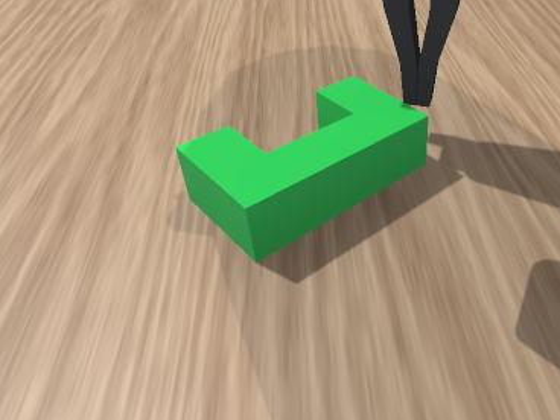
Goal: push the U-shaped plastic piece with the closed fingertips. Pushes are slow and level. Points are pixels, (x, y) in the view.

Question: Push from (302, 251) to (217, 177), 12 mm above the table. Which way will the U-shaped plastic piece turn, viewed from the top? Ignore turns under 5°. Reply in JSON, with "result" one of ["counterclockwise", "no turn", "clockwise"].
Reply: {"result": "clockwise"}
